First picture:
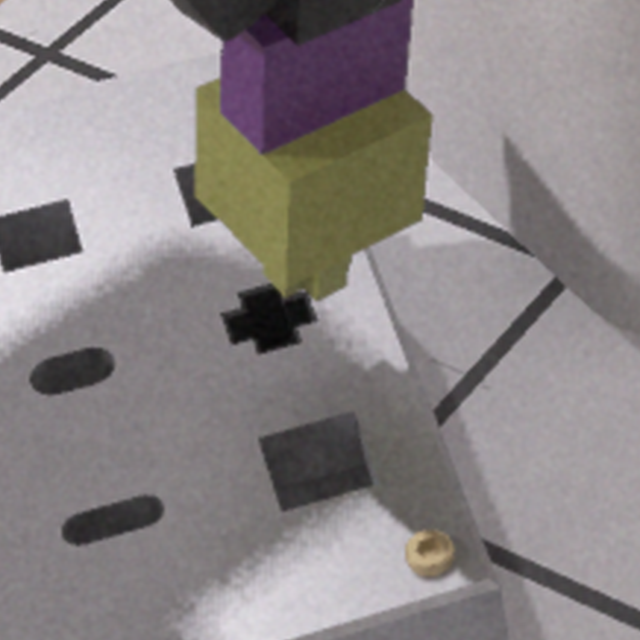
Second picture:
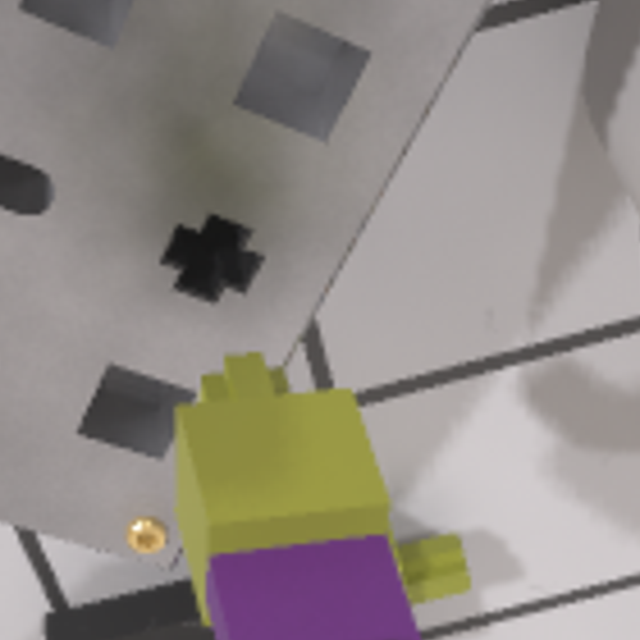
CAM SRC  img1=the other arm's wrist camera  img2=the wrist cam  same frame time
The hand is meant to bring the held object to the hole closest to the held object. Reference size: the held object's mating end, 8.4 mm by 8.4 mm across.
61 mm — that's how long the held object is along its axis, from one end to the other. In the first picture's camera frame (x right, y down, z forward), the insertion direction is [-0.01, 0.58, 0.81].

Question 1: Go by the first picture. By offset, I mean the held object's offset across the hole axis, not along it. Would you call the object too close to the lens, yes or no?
Yes
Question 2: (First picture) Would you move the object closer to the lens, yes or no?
No
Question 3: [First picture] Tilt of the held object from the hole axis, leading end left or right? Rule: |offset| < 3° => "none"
Left
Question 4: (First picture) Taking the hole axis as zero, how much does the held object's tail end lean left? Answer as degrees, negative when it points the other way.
-10.5
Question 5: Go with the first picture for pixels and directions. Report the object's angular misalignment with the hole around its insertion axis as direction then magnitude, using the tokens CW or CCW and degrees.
CCW 22.3
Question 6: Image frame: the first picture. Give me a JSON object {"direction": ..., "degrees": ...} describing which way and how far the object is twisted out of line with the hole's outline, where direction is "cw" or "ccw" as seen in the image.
{"direction": "ccw", "degrees": 22.3}
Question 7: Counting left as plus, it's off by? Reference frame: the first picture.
-4.9 mm
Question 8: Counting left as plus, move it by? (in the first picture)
4.9 mm
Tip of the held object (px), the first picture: (307, 270)
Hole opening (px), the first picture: (269, 317)
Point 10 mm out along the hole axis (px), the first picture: (252, 254)
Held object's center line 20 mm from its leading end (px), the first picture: (313, 129)
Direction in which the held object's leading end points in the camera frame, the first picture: [-0.20, 0.59, 0.79]
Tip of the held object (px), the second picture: (240, 383)
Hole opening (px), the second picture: (212, 259)
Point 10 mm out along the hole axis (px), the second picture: (218, 320)
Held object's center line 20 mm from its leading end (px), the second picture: (286, 536)
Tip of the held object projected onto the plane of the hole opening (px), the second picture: (233, 316)
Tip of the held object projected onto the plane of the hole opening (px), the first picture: (324, 341)
